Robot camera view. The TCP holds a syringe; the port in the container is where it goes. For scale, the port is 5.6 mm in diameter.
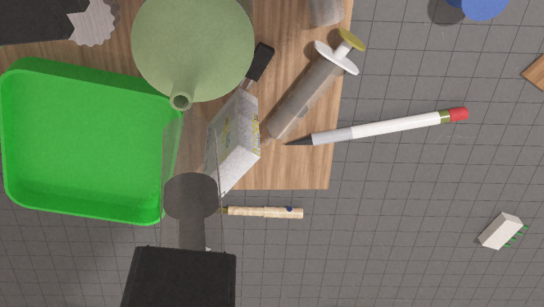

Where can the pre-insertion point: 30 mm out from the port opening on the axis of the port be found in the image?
(169, 153)
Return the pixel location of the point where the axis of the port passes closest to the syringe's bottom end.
(178, 110)
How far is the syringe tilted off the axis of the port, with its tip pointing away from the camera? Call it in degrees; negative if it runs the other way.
-11
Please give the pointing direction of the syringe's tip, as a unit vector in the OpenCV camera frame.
[-0.11, -0.72, 0.69]
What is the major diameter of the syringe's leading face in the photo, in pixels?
11
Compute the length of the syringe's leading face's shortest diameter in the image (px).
8
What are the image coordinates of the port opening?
(180, 101)
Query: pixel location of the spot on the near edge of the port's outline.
(182, 95)
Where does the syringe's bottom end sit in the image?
(188, 106)
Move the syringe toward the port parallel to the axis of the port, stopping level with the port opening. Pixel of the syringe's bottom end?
(190, 97)
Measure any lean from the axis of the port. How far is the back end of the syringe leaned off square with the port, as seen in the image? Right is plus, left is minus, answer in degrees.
9°
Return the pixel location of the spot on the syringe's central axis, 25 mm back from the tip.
(190, 162)
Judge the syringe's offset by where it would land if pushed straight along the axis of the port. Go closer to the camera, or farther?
Farther.
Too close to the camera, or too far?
Too close.
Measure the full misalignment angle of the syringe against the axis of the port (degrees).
14
